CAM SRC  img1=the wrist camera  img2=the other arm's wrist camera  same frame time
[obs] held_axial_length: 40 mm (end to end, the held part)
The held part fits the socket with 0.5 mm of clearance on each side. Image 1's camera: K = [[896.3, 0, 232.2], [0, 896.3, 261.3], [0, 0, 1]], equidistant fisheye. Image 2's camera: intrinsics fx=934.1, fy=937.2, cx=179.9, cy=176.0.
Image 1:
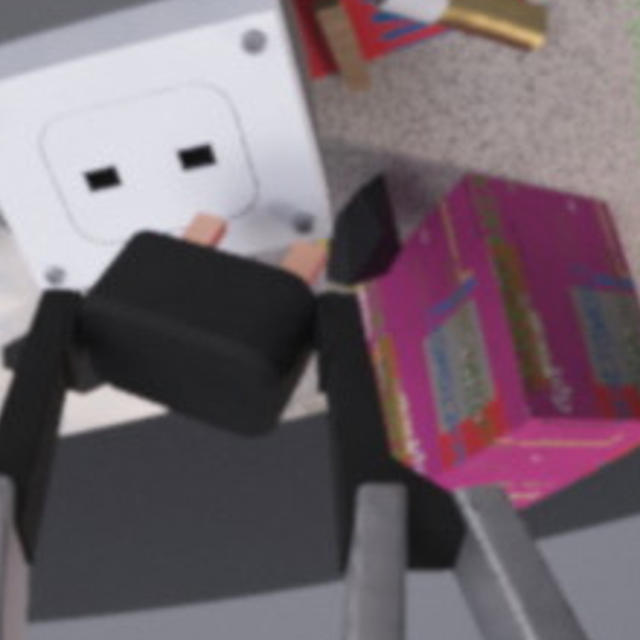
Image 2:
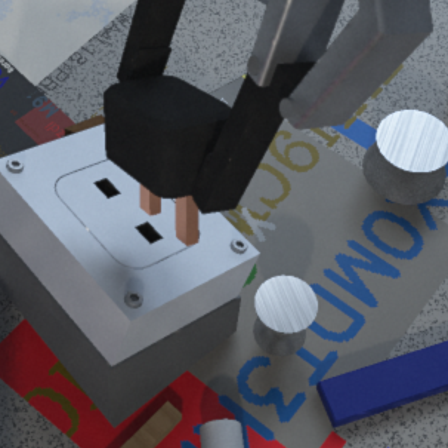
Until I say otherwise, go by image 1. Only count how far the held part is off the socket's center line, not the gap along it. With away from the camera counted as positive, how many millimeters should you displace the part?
-1.4 mm
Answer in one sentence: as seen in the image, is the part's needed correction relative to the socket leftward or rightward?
Its needed correction is leftward.
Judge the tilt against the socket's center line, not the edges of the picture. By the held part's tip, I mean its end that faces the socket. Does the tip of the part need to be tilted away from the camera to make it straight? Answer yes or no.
yes
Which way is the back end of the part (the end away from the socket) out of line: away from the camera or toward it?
Away from the camera
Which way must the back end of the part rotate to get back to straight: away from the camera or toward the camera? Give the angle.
Toward the camera, 9°
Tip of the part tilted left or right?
Right
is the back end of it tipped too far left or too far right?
left
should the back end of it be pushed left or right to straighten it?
right
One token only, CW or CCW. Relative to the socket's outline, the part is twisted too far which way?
CW
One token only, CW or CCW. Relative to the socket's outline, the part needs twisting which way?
CCW
